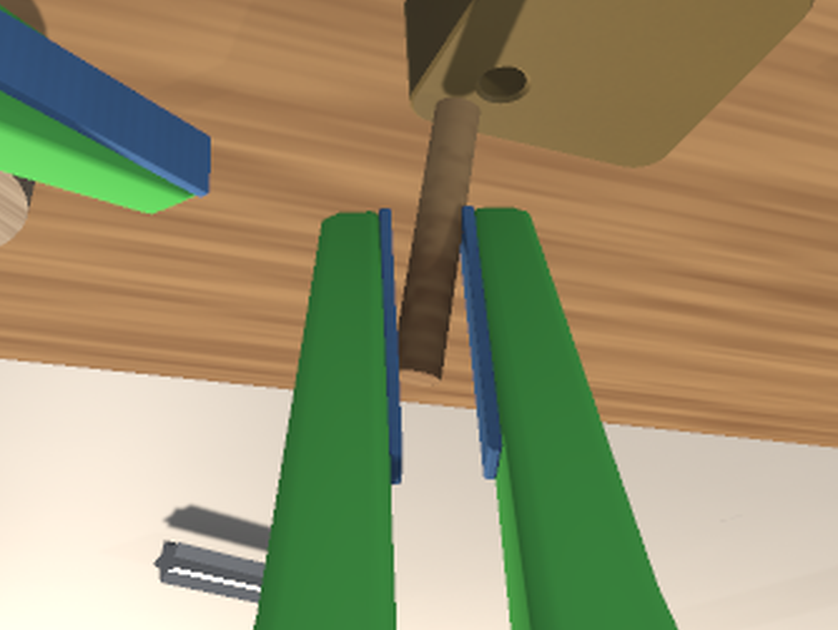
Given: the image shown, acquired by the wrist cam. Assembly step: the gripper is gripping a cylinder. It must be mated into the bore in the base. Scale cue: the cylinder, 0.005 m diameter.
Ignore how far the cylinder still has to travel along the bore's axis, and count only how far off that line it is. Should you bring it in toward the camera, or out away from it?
In toward the camera
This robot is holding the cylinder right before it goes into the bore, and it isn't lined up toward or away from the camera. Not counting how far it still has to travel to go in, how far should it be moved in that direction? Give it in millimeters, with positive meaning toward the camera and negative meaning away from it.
+0.9 mm
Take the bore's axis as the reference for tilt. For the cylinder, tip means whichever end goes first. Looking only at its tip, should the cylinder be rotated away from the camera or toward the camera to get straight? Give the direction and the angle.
Away from the camera, 8°
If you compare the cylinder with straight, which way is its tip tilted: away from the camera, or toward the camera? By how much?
Toward the camera, 8 degrees
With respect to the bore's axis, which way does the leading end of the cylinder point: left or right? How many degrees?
right, 13 degrees
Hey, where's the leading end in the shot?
(457, 109)
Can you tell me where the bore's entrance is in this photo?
(503, 85)
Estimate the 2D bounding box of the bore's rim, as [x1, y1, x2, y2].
[480, 69, 526, 100]
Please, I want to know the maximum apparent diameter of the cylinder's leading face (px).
45 px
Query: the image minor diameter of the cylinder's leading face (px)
22 px
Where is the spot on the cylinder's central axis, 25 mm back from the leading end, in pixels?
(423, 328)
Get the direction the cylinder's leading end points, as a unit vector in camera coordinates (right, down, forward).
[0.13, -0.84, 0.52]
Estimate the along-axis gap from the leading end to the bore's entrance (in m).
0.0018 m
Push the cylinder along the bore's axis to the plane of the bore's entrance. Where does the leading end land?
(456, 96)
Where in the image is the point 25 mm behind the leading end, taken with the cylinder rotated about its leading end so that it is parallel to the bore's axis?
(478, 314)
